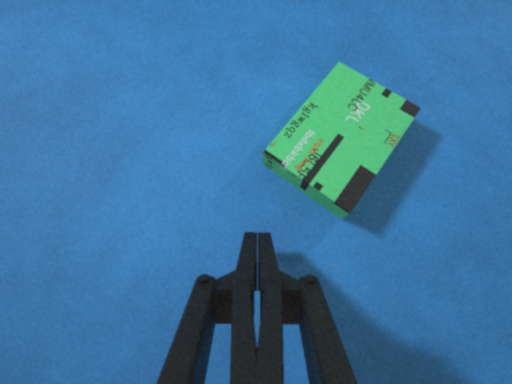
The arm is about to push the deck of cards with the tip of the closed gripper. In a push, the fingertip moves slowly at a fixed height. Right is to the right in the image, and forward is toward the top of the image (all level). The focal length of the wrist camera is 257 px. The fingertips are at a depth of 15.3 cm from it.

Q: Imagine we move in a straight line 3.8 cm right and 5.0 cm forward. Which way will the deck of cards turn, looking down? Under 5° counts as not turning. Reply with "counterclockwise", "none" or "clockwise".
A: none

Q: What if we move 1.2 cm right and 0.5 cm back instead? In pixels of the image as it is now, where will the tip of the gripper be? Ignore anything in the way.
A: (277, 252)

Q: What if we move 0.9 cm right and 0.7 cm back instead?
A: (272, 257)
